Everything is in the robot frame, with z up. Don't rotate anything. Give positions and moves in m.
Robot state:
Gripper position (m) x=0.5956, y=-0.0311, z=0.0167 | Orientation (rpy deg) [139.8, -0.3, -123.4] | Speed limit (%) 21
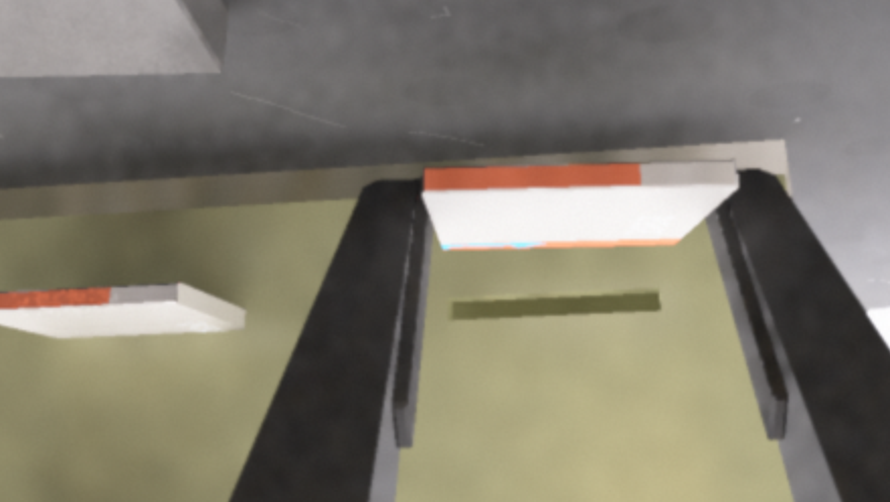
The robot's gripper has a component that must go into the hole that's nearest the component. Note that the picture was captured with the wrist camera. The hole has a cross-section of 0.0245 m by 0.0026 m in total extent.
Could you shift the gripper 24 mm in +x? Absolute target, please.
x=0.6196, y=-0.0311, z=0.0167
